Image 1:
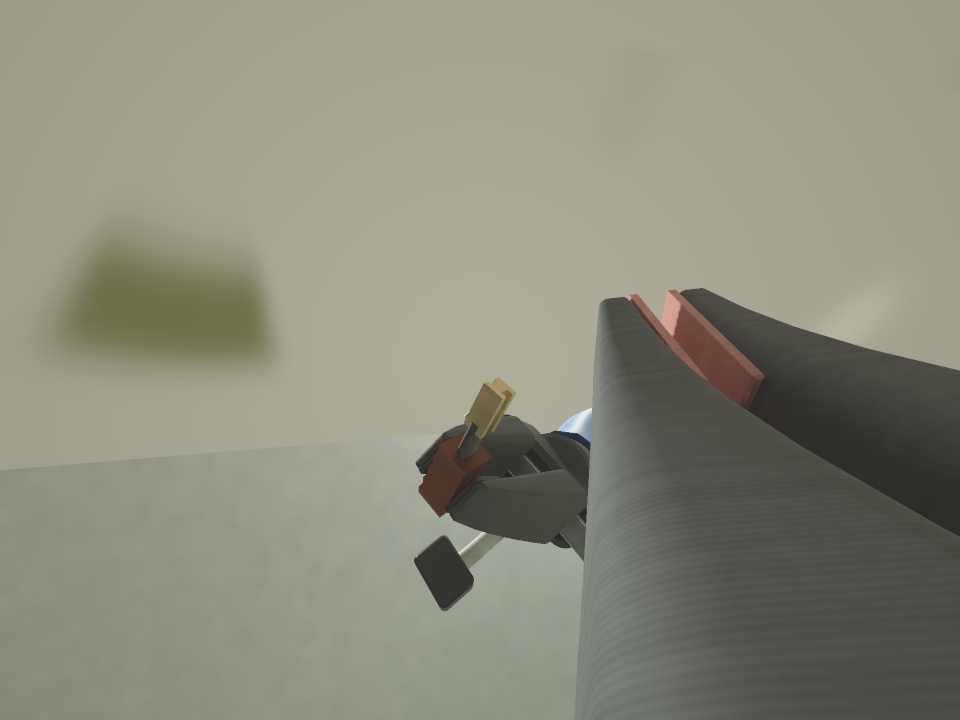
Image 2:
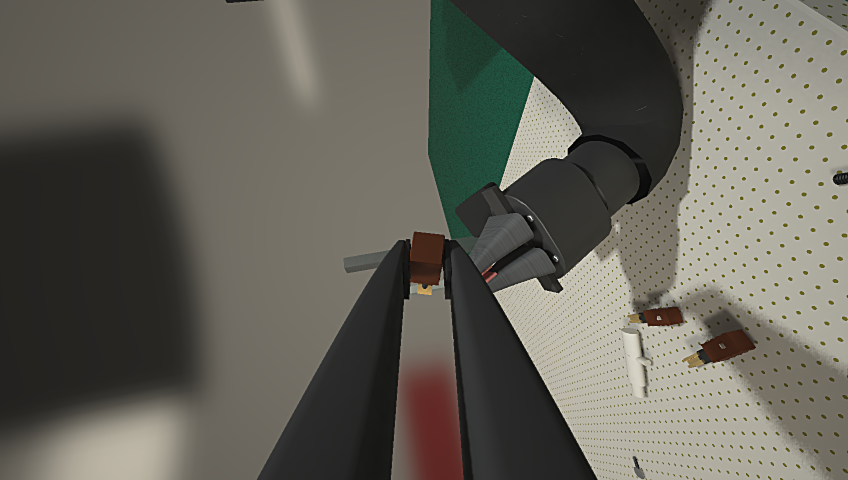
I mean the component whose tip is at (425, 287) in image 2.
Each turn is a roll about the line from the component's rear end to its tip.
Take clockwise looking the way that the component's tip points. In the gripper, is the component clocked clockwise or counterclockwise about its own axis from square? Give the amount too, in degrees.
6.4° clockwise
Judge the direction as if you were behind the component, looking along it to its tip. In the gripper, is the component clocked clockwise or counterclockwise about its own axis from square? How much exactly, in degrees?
6.4° clockwise
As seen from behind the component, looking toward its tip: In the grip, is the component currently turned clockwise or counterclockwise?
clockwise
